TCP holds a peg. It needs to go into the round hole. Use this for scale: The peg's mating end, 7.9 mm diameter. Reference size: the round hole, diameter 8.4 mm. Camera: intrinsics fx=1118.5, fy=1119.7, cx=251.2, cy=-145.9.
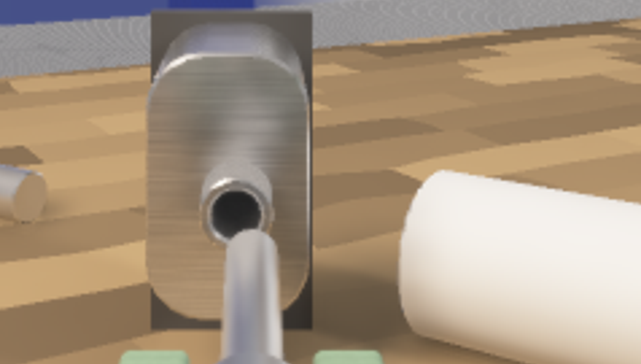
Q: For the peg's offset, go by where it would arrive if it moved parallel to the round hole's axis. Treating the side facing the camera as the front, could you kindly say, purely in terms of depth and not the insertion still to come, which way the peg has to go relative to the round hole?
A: Toward the front

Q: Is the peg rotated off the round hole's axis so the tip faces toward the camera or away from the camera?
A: toward

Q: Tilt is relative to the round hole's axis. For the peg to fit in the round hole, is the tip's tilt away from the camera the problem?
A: No

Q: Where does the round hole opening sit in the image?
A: [235, 215]

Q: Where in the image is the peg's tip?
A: [251, 255]

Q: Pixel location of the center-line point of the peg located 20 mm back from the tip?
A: [251, 317]

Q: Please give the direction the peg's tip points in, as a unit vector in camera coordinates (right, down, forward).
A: [0.00, -0.06, 1.00]

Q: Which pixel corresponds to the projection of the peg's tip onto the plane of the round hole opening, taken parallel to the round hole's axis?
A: [251, 220]
